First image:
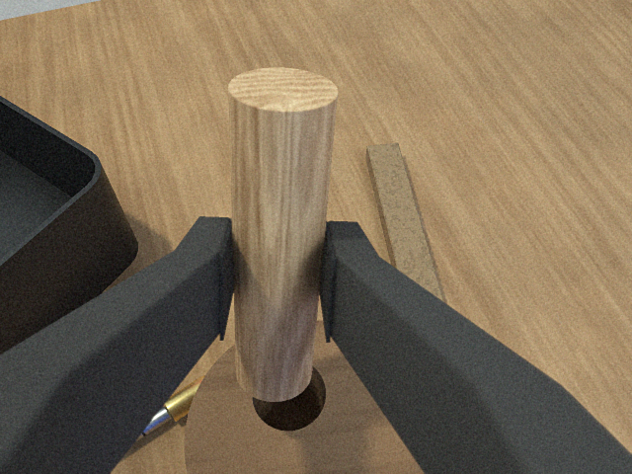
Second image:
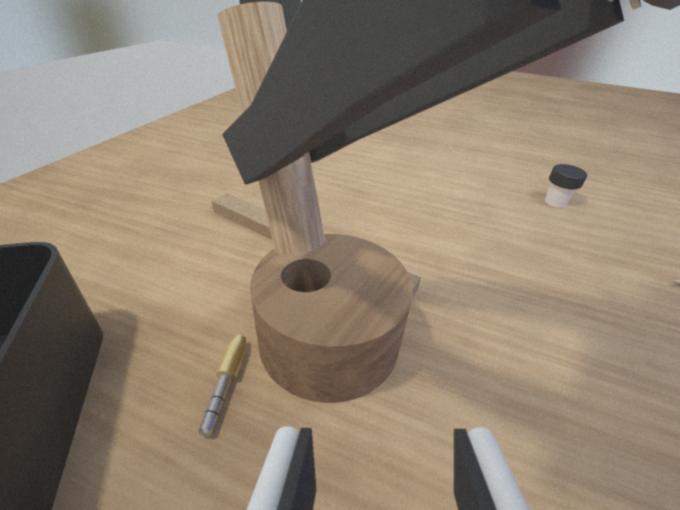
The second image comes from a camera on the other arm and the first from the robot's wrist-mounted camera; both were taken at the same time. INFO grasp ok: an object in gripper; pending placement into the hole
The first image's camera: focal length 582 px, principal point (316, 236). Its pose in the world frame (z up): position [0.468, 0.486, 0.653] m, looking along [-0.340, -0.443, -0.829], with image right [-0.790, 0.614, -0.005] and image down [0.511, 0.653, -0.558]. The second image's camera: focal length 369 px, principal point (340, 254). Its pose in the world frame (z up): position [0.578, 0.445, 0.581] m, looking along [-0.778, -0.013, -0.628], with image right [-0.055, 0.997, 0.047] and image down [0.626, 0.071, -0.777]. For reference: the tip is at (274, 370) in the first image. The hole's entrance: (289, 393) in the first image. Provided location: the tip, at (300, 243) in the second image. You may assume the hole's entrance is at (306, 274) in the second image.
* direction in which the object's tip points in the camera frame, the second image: [0.16, 0.91, 0.39]
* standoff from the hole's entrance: 23 mm
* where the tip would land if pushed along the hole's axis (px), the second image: (301, 278)
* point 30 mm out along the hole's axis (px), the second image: (305, 227)
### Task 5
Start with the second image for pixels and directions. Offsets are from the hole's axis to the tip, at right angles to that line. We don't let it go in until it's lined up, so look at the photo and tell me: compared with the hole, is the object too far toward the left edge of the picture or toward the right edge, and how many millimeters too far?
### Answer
Toward the left edge, 3 mm
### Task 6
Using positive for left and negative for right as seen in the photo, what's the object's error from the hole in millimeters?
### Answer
+3 mm
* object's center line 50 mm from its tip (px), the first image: (278, 249)
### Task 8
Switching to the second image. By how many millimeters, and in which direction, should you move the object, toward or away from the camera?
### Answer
3 mm away from the camera
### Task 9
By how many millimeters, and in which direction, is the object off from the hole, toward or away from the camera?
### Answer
3 mm toward the camera
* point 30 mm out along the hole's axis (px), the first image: (285, 361)
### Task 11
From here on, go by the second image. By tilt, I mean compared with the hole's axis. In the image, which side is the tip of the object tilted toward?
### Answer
Right
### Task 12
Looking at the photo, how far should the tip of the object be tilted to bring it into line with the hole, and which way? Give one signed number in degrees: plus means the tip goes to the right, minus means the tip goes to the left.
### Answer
-10.2°
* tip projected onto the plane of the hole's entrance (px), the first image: (278, 393)
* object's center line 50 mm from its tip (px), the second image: (277, 136)
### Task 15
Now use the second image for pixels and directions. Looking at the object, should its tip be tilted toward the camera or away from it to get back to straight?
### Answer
away
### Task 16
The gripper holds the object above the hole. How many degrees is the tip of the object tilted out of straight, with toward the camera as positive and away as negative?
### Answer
+16.7°
